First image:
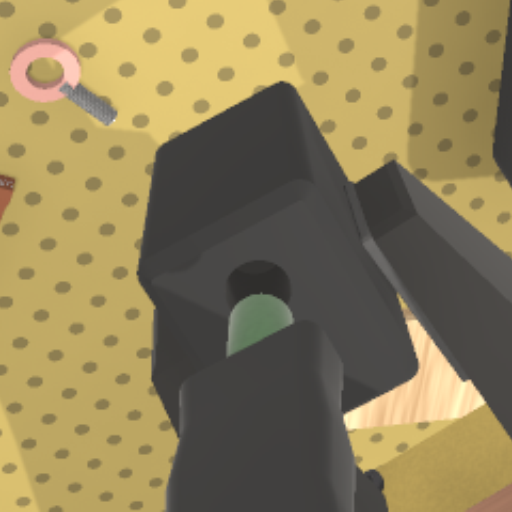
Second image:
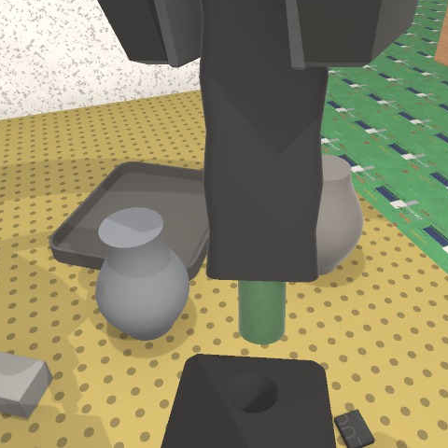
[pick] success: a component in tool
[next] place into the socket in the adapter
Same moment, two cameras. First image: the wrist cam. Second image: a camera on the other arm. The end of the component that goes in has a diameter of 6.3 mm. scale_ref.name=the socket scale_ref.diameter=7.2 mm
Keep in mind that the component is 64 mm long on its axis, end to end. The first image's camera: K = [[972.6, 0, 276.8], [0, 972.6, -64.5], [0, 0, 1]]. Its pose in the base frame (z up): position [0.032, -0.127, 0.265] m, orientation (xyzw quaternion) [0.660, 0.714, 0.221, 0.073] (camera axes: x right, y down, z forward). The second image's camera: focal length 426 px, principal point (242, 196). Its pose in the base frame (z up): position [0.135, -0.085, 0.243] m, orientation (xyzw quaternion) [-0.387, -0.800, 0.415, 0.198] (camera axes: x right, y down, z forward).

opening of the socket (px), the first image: (258, 290)
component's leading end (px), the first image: (261, 322)
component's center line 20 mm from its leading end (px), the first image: (260, 463)
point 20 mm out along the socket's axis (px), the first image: (266, 418)
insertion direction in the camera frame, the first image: [-0.06, -0.20, 0.98]
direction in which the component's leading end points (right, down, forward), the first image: [-0.01, -0.16, 0.99]
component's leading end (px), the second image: (261, 331)
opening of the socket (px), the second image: (252, 391)
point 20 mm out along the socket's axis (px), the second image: (255, 266)
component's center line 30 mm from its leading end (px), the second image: (263, 108)
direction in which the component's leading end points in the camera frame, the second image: [0.01, 0.96, 0.29]
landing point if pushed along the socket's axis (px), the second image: (260, 382)
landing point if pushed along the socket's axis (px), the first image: (257, 273)

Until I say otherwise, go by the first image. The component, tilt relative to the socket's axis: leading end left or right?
right

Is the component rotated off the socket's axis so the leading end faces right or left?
right

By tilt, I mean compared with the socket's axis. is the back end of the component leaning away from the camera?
no

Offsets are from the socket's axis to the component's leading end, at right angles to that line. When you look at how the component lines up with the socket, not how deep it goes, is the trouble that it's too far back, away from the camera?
No

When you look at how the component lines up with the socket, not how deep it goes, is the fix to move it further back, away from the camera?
Yes
